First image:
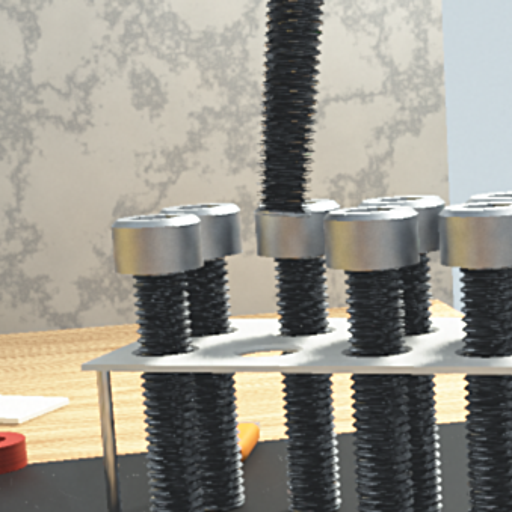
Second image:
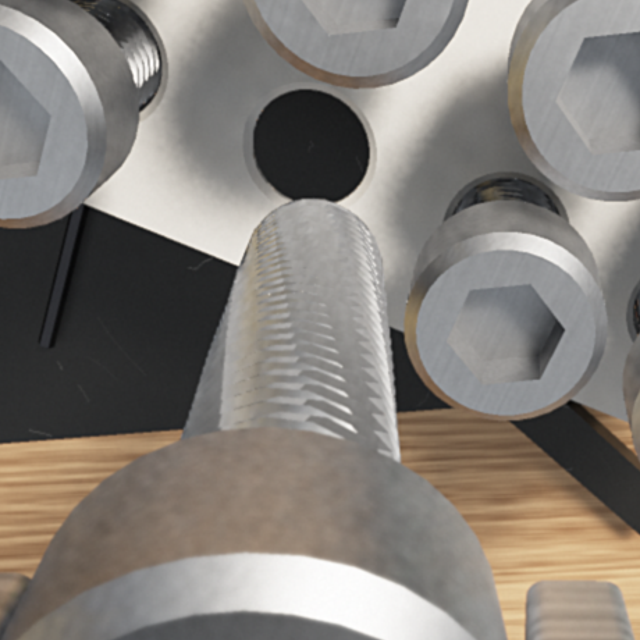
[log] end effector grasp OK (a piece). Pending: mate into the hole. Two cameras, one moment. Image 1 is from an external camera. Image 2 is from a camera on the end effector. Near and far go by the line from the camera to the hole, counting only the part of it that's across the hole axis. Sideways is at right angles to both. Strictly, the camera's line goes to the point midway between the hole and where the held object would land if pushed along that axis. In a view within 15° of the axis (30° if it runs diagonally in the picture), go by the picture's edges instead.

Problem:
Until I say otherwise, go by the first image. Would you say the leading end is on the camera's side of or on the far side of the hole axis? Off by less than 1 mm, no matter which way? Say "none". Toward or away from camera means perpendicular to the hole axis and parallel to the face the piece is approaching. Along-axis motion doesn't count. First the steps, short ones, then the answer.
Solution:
The first image: leading end at (282,216), hole at (268,350)
The second image: leading end at (314,263), hole at (310,151)
Let g be the gap along the axis, d the offset away from the first image's camera, and s the offset to the right in the first image
s ≈ 7.7 mm
In the first image it looks 44.7 mm out along the axis: 0.98 g + 0.17 d = 44.7
In the second image it looks 13.3 mm out along the axis: 0.29 g - 0.82 d - 0.5 s = 13.3
Solving: g = 46.4 mm, d = -4.5 mm
Answer: Camera's side
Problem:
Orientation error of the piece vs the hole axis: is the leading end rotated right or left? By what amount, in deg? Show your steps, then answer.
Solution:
Leading end at (282,216)
50 mm back along its center line: (291,65)
If it were straight, that would be at (273,64)
The difference has a component of 18.5 px right
At about 3.03 px/mm, that's 18.5 / 3.03 = 6.1 mm
Its back end leans asin(6.1 / 50) = 7° that way, so its leading end points left
Answer: Left, 7°
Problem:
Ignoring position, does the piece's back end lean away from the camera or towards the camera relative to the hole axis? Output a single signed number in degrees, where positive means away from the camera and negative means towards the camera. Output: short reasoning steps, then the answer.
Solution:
If it were straight, the piece would be seen about 85° from end-on
It's seen about 90° from end-on
Its back end leans 90 - 85 = 5° away from the camera, so its leading end points towards the camera
Answer: 5
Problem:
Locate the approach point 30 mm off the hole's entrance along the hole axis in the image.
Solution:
(262,264)
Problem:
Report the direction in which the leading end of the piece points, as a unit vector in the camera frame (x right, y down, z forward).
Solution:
[-0.06, 0.99, 0.09]
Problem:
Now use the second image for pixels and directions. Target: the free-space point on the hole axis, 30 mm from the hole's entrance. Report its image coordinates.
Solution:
(280,199)
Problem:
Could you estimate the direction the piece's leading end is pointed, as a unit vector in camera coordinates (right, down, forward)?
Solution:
[-0.13, -0.41, 0.90]
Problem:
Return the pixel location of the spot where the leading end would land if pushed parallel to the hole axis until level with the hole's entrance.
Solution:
(352,177)
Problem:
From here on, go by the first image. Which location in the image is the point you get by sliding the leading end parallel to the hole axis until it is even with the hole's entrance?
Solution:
(290,351)
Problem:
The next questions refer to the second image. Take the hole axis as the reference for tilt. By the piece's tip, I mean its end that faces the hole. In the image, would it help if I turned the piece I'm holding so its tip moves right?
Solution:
Yes
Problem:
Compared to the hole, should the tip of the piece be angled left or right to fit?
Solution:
Right.
